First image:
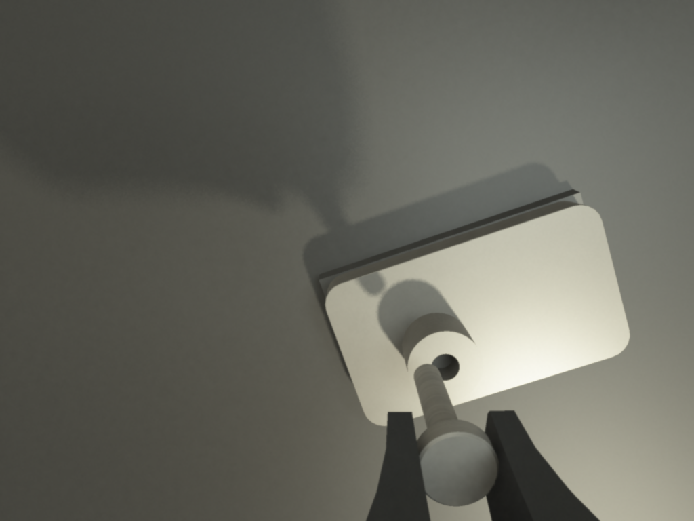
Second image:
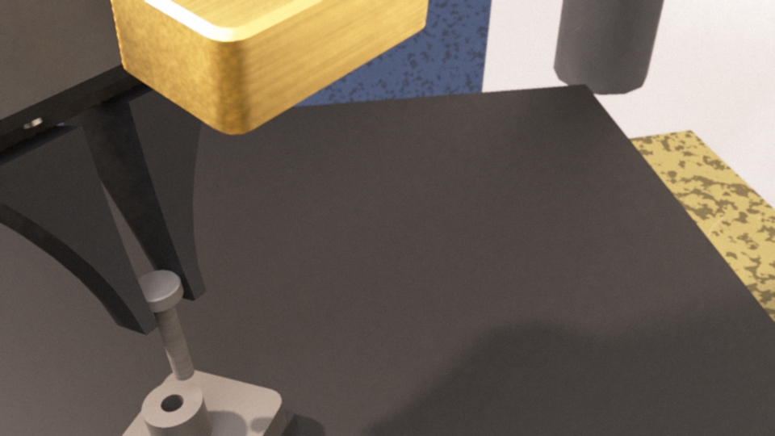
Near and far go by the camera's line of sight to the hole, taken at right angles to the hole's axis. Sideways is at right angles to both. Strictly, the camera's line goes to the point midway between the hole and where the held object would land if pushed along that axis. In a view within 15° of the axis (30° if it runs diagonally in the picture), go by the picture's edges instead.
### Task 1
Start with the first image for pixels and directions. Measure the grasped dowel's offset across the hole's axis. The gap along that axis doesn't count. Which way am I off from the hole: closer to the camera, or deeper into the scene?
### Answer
Closer to the camera.
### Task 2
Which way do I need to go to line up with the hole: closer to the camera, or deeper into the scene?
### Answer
Deeper into the scene.
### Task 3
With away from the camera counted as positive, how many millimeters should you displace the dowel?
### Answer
4.3 mm
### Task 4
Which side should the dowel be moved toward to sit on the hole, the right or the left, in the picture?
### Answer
right
